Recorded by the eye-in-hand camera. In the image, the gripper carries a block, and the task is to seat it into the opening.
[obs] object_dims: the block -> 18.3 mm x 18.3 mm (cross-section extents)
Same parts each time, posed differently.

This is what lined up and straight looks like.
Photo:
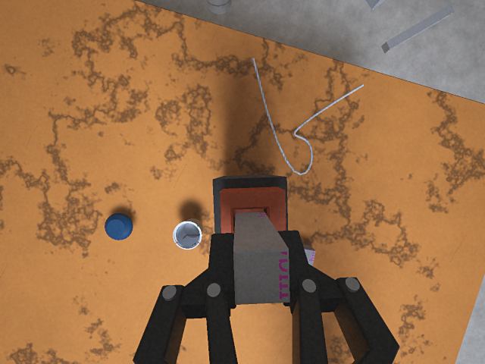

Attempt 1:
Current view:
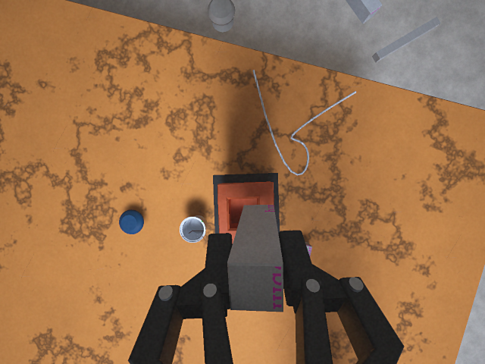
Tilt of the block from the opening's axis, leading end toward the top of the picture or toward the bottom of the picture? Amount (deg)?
11 degrees up

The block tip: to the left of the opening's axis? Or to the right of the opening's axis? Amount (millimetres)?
10 mm right

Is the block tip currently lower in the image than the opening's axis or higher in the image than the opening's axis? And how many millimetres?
1 mm higher
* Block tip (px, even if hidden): [259, 218]
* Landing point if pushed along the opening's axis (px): [257, 212]

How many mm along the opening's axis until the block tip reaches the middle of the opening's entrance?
Hard to tell from nearly end-on: roughly 18 to 34 mm. A side view would help.

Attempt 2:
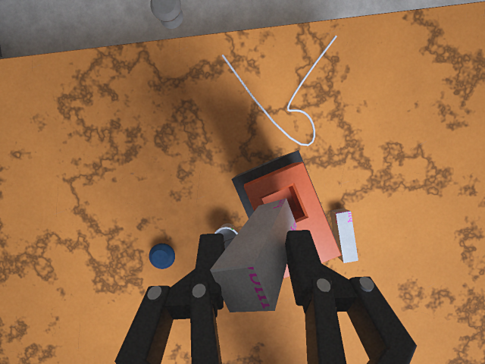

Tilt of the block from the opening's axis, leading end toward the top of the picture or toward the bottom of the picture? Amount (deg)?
12 degrees up

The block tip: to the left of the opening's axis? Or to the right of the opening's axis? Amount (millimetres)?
5 mm left

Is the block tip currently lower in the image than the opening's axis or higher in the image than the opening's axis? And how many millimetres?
3 mm lower
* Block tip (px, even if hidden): [277, 215]
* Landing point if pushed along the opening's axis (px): [275, 212]

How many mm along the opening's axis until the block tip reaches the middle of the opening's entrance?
Hard to tell from nearly end-on: roughly 3 to 18 mm. A side view would help.

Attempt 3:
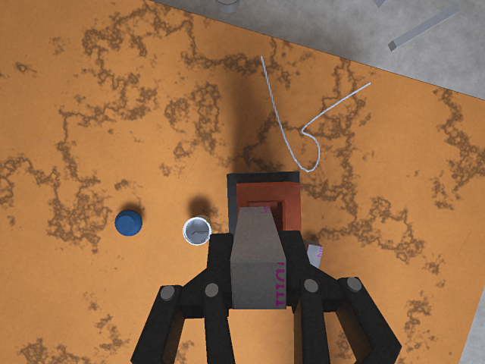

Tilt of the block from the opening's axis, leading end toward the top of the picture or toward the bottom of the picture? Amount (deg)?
6 degrees up

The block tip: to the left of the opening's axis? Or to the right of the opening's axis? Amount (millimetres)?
8 mm left

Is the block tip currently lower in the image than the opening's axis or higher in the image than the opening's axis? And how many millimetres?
0 mm
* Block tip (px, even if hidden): [255, 220]
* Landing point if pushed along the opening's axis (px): [254, 219]
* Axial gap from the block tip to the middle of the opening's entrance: 3 mm

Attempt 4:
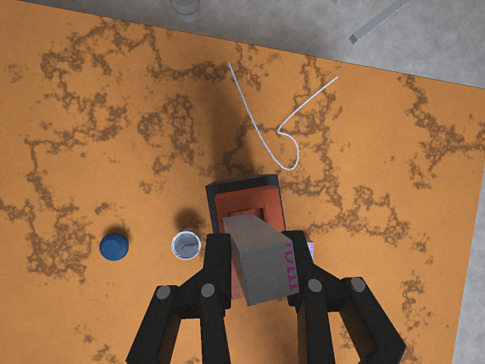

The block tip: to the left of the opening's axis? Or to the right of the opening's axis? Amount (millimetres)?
6 mm left
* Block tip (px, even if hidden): [239, 229]
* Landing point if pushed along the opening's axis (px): [239, 228]
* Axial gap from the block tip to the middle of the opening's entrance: 2 mm

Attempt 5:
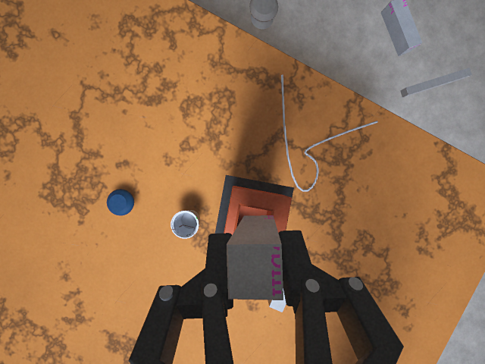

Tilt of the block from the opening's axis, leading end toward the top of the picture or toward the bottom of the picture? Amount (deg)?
1 degree down

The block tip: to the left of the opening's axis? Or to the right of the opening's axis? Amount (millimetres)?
3 mm right

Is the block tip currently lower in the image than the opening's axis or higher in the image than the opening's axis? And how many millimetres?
1 mm lower
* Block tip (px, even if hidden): [259, 229]
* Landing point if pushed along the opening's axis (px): [257, 226]

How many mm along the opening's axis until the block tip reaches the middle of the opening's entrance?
Hard to tell from nearly end-on: roughly 6 to 21 mm. A side view would help.

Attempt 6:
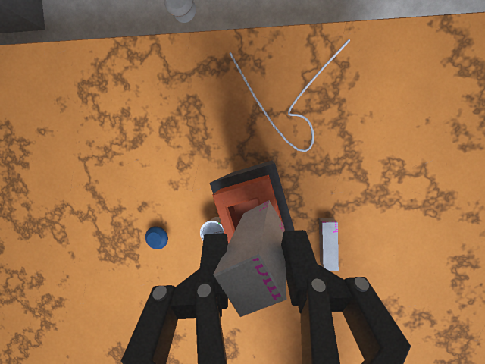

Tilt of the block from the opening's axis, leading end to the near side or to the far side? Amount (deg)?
5 degrees to the near side

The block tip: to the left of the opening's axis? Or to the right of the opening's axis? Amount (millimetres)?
11 mm right

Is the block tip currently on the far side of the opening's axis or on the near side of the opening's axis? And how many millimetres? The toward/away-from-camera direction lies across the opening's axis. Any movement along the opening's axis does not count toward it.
6 mm to the near side
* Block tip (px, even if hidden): [263, 218]
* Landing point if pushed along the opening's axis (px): [264, 213]
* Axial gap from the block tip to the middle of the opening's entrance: 13 mm

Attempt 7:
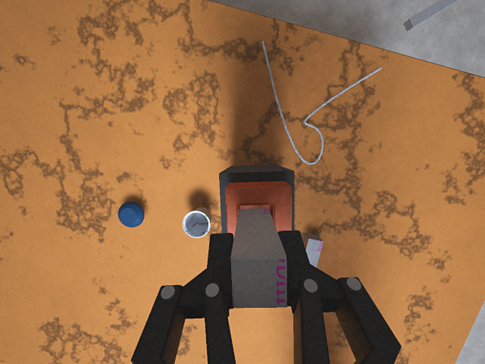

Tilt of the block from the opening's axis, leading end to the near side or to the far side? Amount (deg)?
0 degrees

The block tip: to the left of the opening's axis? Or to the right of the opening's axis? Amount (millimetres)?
1 mm left

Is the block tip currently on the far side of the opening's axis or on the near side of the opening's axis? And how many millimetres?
0 mm
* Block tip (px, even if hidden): [254, 222]
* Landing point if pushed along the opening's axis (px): [254, 221]
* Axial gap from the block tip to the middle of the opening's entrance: 1 mm
